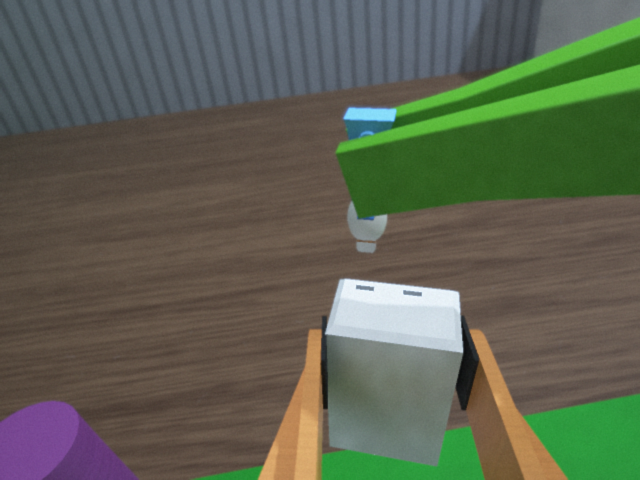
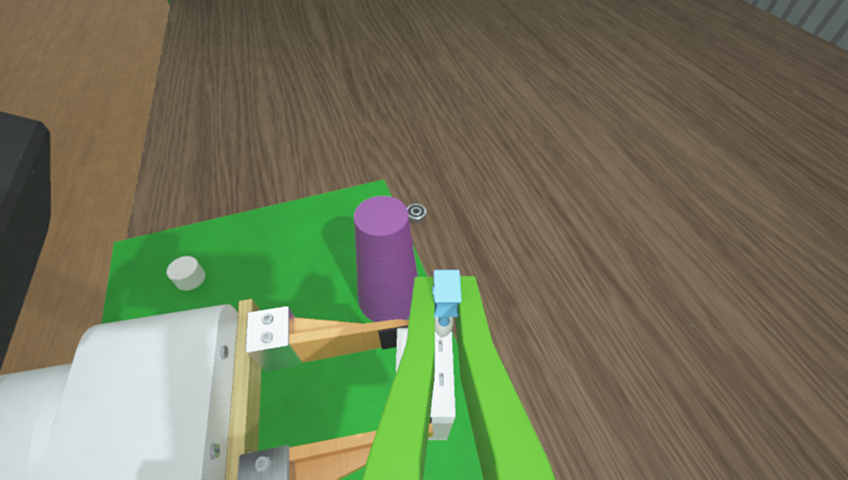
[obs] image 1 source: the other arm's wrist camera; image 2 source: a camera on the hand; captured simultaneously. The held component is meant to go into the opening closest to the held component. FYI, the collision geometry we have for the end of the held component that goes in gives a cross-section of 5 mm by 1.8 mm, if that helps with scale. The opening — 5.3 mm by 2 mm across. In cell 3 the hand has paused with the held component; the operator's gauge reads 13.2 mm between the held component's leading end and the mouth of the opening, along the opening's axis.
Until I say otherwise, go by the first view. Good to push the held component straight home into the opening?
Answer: Yes. It's lined up and straight, so slide it straight in.
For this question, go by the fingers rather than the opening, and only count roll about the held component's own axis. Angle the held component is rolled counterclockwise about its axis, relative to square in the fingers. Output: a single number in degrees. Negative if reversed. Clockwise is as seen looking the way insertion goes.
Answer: 0
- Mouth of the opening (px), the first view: (364, 287)
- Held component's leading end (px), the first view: (366, 250)
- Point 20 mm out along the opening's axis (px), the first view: (366, 229)
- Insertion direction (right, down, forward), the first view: [0.03, 0.83, 0.56]
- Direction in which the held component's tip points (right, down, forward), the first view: [0.04, 0.82, 0.57]
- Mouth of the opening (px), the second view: (440, 345)
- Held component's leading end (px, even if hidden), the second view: (441, 333)
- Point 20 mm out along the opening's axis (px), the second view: (442, 325)
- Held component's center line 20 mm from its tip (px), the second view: (444, 310)
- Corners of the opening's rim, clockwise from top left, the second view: (437, 339), (442, 339), (443, 352), (438, 352)
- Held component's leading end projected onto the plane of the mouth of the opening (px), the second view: (440, 345)
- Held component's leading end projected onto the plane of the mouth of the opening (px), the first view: (364, 288)
